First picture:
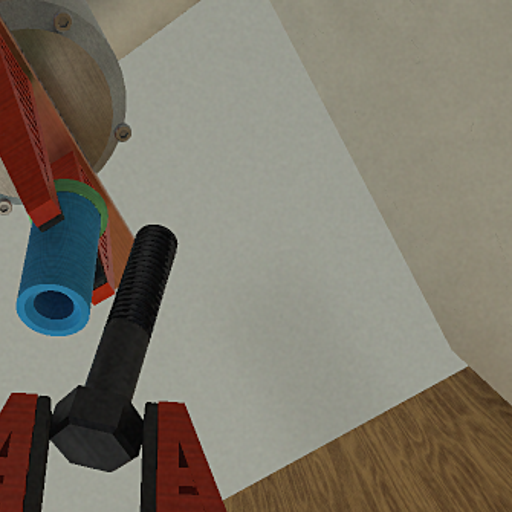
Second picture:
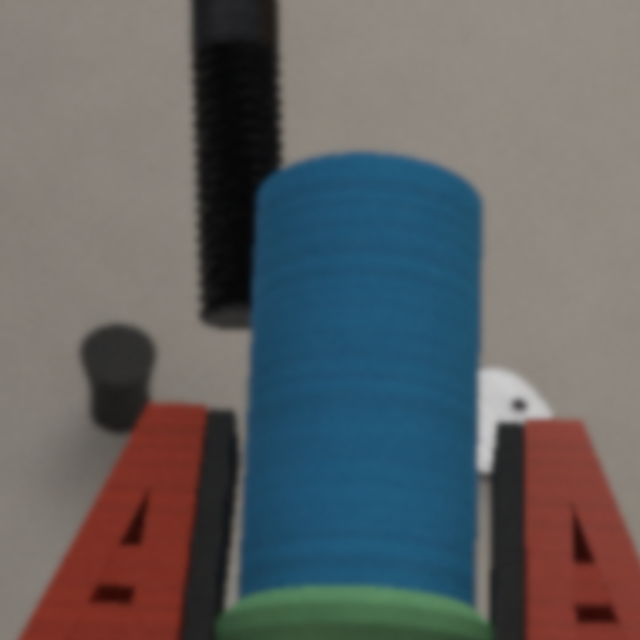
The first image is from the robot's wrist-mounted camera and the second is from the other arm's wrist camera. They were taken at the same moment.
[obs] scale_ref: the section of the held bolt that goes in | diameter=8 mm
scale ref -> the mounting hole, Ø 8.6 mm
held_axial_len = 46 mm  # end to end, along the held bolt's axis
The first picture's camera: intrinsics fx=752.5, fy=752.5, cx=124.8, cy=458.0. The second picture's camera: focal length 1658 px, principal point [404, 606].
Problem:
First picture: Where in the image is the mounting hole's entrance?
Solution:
[52, 311]
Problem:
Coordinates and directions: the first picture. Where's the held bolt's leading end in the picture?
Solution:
[157, 240]
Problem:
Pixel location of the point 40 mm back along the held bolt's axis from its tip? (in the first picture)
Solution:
[100, 416]
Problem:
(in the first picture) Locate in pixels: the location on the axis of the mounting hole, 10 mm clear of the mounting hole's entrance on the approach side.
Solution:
[47, 347]
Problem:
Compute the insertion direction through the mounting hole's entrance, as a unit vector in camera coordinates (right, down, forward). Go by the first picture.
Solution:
[0.06, -0.84, 0.54]
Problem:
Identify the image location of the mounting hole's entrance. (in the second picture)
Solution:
[370, 207]
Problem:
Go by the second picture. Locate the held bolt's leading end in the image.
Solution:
[243, 321]
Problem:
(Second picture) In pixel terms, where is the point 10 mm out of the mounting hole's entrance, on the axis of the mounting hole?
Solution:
[375, 76]
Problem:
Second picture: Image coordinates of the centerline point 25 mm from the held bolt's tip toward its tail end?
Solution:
[235, 37]
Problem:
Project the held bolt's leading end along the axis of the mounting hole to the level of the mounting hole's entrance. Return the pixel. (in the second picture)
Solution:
[241, 359]
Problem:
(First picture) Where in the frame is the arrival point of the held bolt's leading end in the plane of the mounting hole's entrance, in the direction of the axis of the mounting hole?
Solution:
[157, 227]
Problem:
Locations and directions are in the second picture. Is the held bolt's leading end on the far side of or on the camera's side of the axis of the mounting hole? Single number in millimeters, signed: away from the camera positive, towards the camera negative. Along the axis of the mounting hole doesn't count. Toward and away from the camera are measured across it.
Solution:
29.8
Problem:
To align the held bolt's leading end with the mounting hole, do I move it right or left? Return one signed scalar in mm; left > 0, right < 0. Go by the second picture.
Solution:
-9.3
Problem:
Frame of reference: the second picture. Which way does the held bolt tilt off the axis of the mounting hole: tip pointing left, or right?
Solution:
right
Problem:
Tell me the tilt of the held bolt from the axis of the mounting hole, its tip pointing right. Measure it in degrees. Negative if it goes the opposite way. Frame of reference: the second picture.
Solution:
4
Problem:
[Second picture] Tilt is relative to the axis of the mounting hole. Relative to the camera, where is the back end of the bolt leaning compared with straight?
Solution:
Toward the camera
